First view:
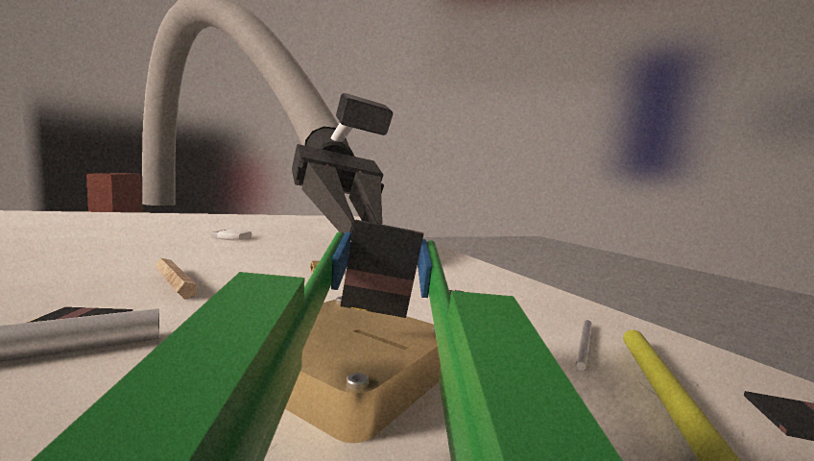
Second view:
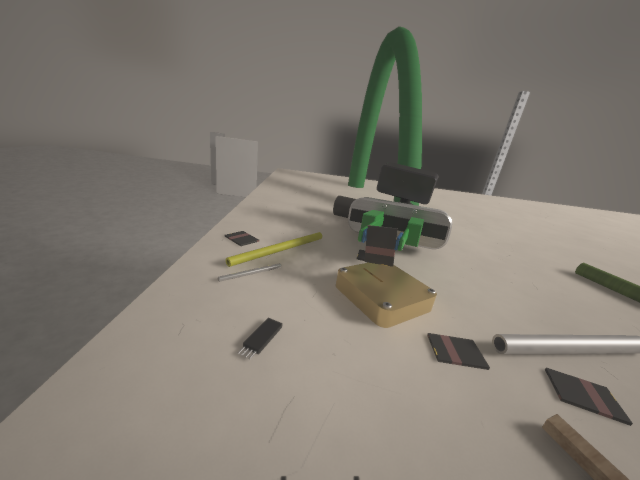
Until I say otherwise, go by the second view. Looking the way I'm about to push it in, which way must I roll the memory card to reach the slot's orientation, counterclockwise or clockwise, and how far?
Clockwise, 35°.
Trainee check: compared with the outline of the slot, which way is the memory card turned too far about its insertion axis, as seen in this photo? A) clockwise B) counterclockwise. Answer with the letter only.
B
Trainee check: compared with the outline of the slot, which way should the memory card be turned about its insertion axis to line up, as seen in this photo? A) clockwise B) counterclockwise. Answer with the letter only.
A
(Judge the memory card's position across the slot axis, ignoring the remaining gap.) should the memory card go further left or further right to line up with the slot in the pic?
further left
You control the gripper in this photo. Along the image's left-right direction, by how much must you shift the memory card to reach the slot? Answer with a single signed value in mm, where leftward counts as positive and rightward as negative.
+3 mm
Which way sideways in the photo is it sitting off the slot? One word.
right
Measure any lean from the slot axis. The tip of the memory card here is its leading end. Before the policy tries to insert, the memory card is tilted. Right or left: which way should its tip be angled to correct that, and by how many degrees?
Left, 7 degrees
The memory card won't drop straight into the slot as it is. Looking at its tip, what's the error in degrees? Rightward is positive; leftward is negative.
+7°
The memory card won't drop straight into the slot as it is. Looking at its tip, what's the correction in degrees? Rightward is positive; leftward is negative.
-7°
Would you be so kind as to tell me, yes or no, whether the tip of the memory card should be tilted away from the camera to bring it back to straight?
Yes
